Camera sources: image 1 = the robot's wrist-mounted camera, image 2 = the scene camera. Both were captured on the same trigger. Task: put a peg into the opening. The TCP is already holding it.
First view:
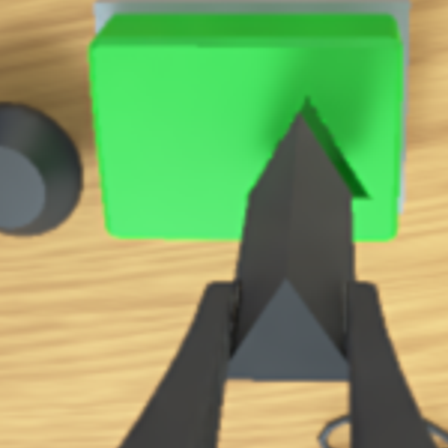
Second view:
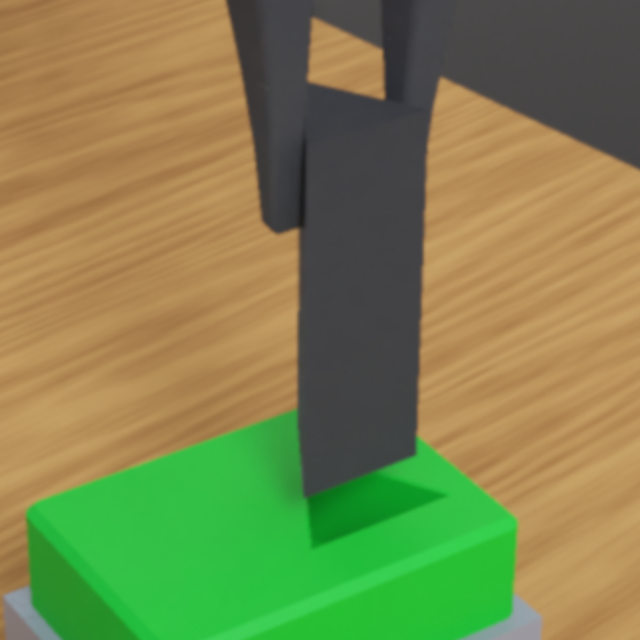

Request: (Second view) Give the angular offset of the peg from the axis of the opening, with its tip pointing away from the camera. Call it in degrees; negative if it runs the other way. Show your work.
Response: Tip at [339, 457]
50 mm back along its center line: [342, 241]
If it were straight, that would be at [342, 241]
The difference has a component of 0.2 px nearer to the camera
At about 2.6 px/mm, that's 0.2 / 2.6 = 0.1 mm
Its back end leans asin(0.1 / 50) = 0° that way
So: 0

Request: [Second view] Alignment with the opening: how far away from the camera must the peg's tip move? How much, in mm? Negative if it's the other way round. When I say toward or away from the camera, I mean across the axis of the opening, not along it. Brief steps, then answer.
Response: The second view: tip at [339, 457], opening at [355, 496]
The first view: tip at [299, 168], opening at [307, 165]
Let g be the gap along the axis, d the offset away from the second view's camera, and s the offset to the right in the second view
s ≈ -3.4 mm
In the second view it looks 7.6 mm out along the axis: 0.81 g + 0.58 d = 7.6
In the first view it looks 0.7 mm out along the axis: 0.43 g - 0.77 d + 0.47 s = 0.7
Solving: g = 8.2 mm, d = 1.6 mm
So: -1.6

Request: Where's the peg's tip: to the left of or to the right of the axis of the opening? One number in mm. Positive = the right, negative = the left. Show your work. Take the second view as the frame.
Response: Tip at [339, 457], opening at [355, 496]
Gap along the axis ≈ 8.2 mm
Pushed straight in, it lands at [338, 491]
Its miss has a component of 16.7 px to the left
Scale that way ≈ 4.96 px/mm
Offset = 16.7 / 4.96 = 3.4 mm
So: -3.4
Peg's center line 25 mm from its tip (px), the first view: [296, 214]
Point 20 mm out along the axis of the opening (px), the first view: [306, 200]
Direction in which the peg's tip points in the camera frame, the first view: [0.00, -0.29, 0.96]
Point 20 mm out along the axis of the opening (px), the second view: [356, 413]
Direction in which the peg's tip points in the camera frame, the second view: [-0.03, 0.87, 0.49]
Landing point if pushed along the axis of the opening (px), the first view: [300, 154]

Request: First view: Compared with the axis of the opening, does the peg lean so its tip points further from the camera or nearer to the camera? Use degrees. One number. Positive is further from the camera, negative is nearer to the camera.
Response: 0
